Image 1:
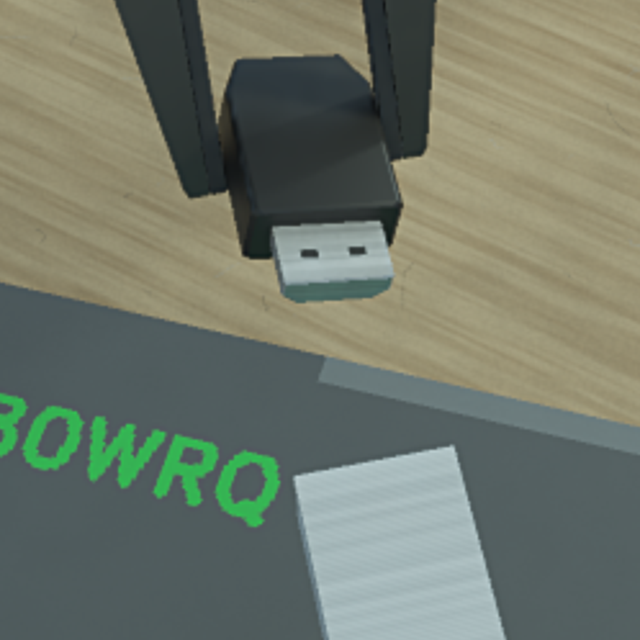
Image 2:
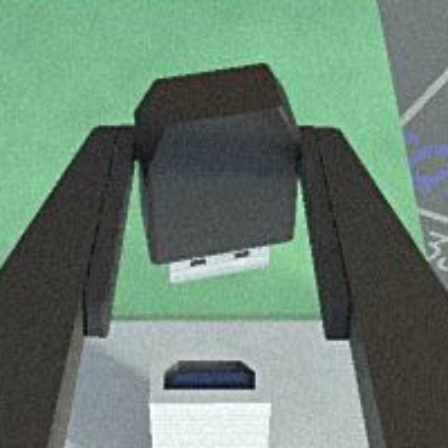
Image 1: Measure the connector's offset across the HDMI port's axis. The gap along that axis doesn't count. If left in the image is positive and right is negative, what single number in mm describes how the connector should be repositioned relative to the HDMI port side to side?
+1.0 mm
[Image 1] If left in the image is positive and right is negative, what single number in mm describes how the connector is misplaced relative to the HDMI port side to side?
-1.0 mm
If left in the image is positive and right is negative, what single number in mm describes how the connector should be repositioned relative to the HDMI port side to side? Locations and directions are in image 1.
+1.0 mm
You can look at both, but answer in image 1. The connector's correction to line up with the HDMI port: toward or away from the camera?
Toward
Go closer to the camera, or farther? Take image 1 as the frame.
Closer.
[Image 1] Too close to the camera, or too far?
Too far.
